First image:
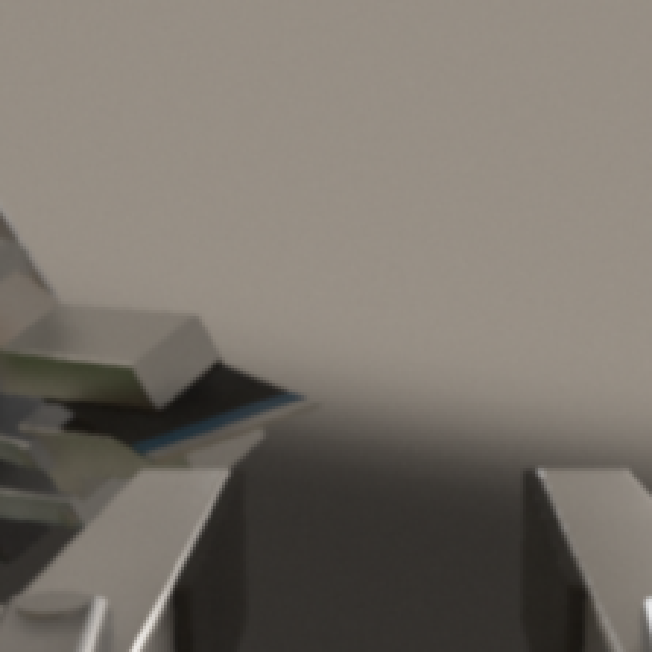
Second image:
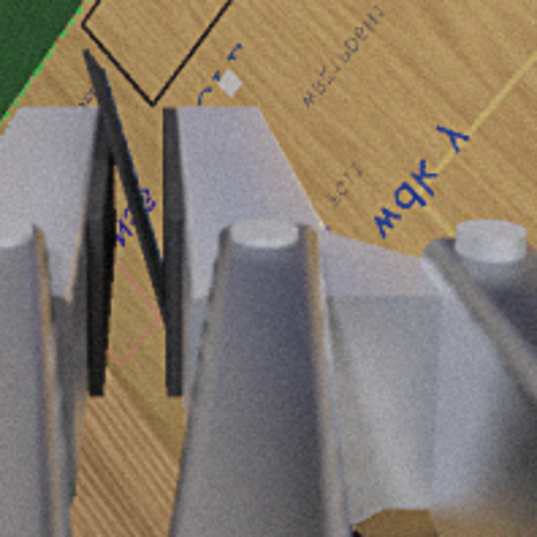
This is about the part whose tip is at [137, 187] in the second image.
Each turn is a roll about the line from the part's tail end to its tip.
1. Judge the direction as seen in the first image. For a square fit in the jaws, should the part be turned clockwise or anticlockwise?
Anticlockwise
